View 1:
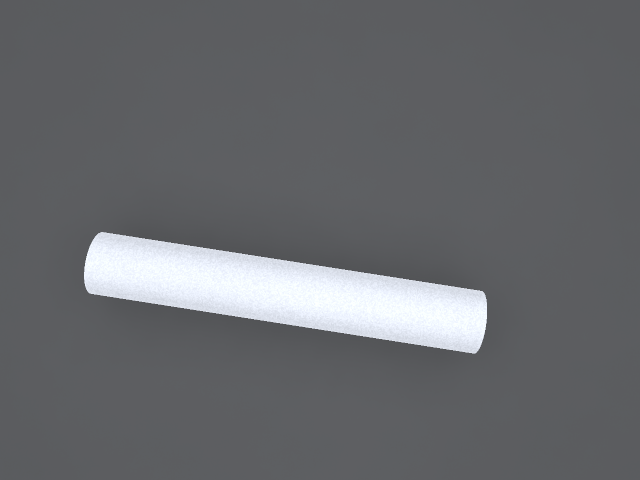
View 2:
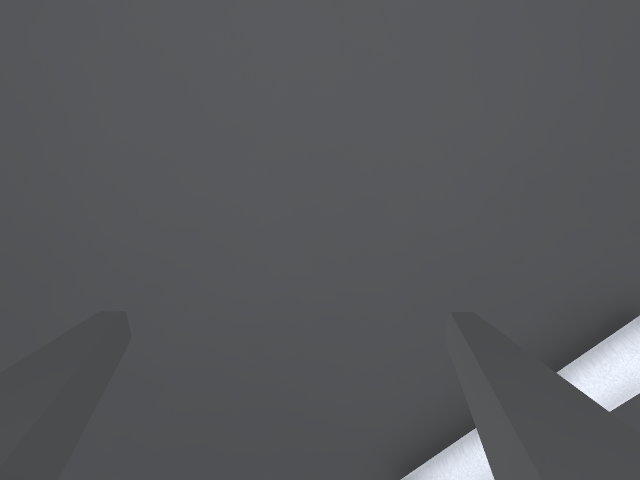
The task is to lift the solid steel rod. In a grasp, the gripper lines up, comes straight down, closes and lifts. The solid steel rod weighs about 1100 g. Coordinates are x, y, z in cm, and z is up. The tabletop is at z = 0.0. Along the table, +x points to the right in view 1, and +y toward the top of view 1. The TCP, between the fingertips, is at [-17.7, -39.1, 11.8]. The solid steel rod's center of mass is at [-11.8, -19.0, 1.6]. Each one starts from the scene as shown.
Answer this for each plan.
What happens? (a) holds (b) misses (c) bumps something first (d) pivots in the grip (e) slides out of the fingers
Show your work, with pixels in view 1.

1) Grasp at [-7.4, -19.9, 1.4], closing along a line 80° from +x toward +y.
Open fingertips: [361, 391] and [389, 230]
Their height above the table: 1.4 cm
Way in: clear.
The fingers overlap it by 1.7 cm from their tips.
Width at the pads: 3.0 cm
Once gripped, the pads press on it head-on.
Weight: about 1100 g
Center of mass: [286, 292], 4.5 cm horizontally from the middle of where it's gripped
That's more twist than the pads can resist.
Answer: d

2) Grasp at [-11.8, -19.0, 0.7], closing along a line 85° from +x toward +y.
Open fingertips: [281, 371] and [294, 213]
Their height above the table: 0.7 cm
Way in: clear.
The fingers overlap it by 2.4 cm from their tips.
Width at the pads: 3.1 cm
Once gripped, the pads press on it about 5° from head-on.
Weight: about 1100 g
Center of mass: [286, 292], 0.0 cm horizontally from the middle of where it's gripped
The pads can hold that.
Answer: a

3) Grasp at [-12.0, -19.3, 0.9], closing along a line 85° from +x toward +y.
Open fingertips: [276, 378] and [290, 219]
Their height above the table: 0.9 cm
Way in: clear.
The fingers overlap it by 2.2 cm from their tips.
Width at the pads: 3.1 cm
Once gripped, the pads press on it head-on.
Weight: about 1100 g
Center of mass: [286, 292], 0.2 cm horizontally from the middle of where it's gripped
The pads can hold that.
Answer: a
